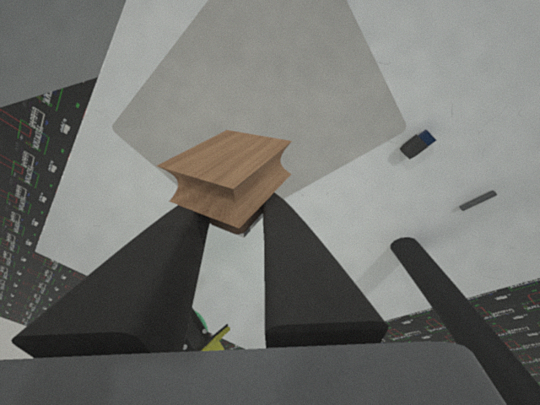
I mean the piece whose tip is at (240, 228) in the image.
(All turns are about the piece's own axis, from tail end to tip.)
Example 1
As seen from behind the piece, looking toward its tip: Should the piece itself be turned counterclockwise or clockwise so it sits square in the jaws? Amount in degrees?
counterclockwise, 31.3°
